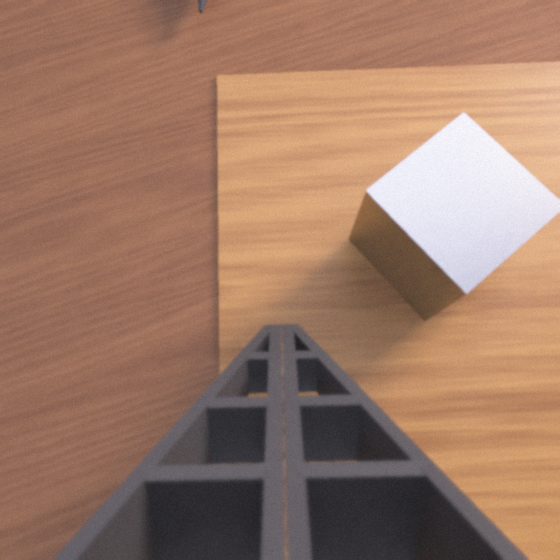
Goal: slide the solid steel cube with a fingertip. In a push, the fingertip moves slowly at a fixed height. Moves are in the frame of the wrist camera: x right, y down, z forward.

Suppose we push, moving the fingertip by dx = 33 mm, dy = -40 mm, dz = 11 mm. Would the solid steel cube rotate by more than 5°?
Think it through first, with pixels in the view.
The push goes from [281, 332] to [385, 205].
In the view, it goes mostly up.
The center of mass is at [443, 224]. Projected to the push's height, it's at [451, 214].
The push's line passes left of the center of mass.
Pushing up, left of the center of mass, turns it clockwise.
Answer: Yes

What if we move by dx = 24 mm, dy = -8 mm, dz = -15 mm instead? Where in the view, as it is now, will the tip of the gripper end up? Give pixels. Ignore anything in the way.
[373, 308]

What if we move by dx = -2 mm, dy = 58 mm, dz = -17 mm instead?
[274, 558]

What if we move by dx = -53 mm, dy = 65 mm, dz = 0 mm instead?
[105, 551]

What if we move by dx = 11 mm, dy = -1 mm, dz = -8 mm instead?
[321, 333]

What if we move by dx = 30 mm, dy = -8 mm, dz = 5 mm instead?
[377, 306]
